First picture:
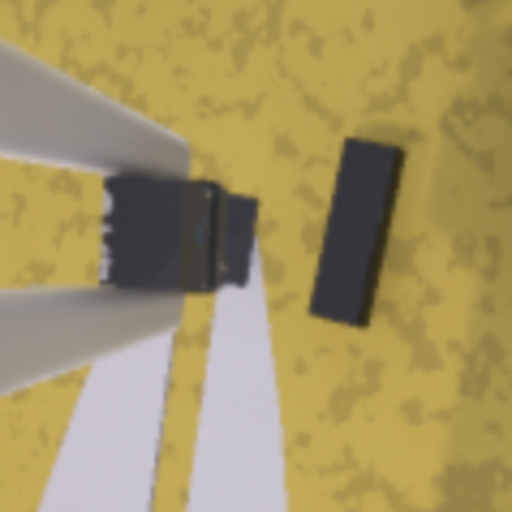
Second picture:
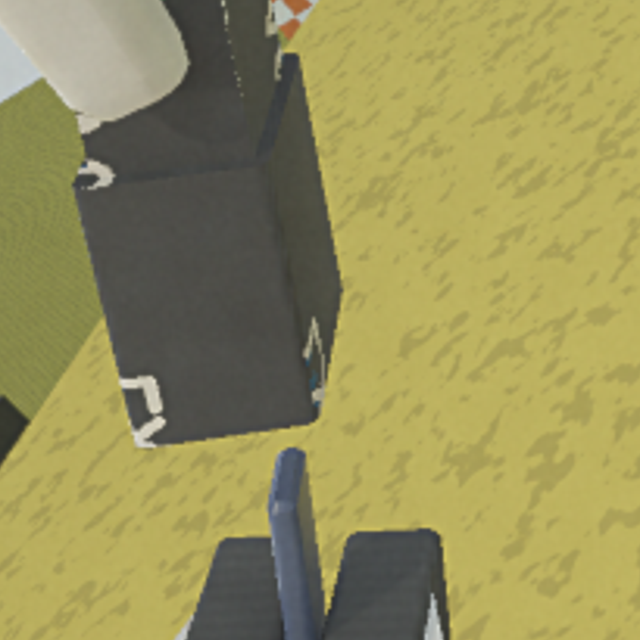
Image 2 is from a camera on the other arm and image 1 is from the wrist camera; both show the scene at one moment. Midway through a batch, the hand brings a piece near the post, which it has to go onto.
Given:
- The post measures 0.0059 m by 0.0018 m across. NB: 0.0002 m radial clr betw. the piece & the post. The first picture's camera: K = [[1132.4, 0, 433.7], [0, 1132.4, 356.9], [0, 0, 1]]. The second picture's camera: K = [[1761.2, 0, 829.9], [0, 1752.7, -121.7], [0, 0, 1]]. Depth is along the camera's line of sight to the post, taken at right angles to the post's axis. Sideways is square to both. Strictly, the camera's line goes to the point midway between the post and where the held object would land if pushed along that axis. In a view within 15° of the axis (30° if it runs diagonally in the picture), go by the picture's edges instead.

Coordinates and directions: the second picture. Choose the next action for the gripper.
Swing the piece's rear end 3° right and 3° toward the camera, pivoting on its leading end. Move the piece 1.4 mm right and 1.8 mm toward the camera. Then guide it straight on.

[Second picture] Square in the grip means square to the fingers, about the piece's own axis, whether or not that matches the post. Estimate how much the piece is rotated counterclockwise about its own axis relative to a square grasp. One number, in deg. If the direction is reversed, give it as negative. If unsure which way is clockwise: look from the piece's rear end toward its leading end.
0

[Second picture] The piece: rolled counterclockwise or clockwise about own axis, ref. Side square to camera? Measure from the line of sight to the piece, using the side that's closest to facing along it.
clockwise
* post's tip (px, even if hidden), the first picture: (202, 245)
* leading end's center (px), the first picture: (188, 236)
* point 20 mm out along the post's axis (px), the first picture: (198, 252)
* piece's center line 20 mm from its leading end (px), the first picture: (172, 235)
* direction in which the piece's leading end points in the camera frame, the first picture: [-0.11, -0.10, 0.99]
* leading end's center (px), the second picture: (246, 365)
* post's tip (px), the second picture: (285, 474)
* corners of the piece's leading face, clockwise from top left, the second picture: (180, 311), (345, 288), (320, 426), (133, 454)
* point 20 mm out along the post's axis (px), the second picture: (248, 205)
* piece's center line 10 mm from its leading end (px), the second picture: (216, 227)
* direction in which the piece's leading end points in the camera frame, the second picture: [0.06, 0.93, 0.35]
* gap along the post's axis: 7.5 mm
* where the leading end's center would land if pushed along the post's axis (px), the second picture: (260, 460)
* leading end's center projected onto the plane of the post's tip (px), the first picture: (191, 234)
